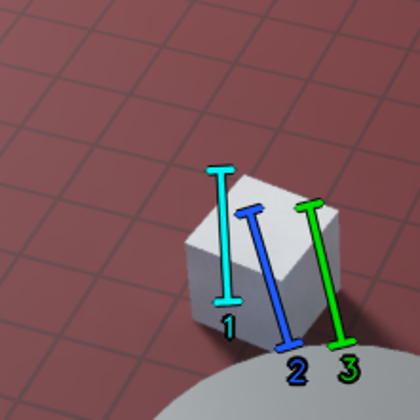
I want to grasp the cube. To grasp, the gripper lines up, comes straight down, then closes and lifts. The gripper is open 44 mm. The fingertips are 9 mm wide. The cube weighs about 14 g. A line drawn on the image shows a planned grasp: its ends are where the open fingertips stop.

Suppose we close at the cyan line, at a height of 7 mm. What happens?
A finger hits the cube on the way in.
